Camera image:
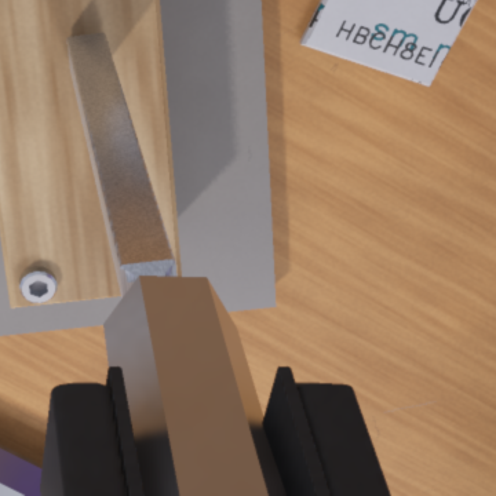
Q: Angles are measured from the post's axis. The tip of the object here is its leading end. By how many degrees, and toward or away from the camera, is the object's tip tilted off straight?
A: 3.4 degrees, away from the camera.
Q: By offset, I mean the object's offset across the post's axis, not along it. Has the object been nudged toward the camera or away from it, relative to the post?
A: Toward it
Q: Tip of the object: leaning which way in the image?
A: Right
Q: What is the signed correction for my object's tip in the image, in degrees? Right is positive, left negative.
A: -2.0°
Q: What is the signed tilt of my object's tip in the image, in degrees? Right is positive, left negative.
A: 2.0°
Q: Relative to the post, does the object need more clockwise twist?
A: Yes.
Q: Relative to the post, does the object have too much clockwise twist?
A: No.
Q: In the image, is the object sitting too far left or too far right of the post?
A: Right
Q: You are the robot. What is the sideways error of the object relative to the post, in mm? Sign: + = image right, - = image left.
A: +1.0 mm
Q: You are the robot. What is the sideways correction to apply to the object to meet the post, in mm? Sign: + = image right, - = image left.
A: -1.0 mm
